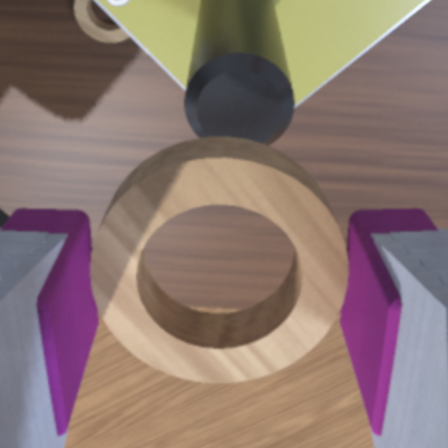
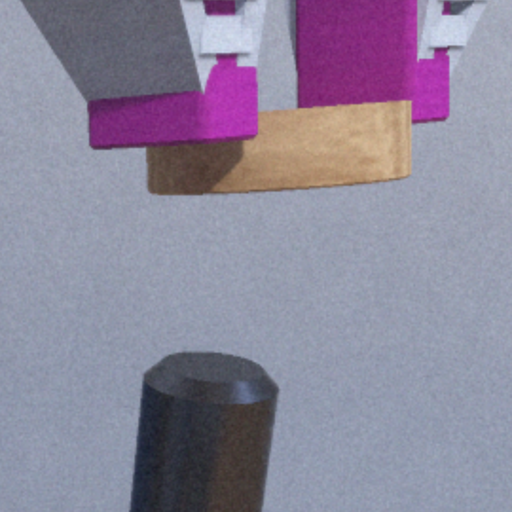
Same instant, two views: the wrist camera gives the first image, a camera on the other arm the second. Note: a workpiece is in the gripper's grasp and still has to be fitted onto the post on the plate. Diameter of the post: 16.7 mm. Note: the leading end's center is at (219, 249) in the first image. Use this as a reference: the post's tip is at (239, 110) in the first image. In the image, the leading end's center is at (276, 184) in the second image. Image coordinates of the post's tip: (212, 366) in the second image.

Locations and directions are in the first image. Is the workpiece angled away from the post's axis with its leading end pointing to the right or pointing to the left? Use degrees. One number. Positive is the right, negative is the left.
-1.1

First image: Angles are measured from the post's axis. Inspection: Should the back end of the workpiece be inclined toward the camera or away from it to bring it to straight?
The back end should be inclined 10.9° away from the camera.

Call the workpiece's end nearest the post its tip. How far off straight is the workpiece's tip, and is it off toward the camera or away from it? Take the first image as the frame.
10.9°, away from the camera

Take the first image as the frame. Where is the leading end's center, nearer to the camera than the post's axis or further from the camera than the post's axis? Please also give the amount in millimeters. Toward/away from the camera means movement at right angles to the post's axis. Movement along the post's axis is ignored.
Further, 7.5 mm

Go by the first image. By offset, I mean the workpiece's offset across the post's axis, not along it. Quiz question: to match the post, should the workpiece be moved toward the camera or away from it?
Toward it
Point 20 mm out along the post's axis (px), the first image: (241, 181)
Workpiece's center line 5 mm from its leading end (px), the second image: (276, 138)
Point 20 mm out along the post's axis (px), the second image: (232, 203)
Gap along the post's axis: 23.6 mm
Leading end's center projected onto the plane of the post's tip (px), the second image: (250, 385)
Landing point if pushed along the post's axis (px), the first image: (222, 155)

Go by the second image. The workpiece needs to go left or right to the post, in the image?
Left
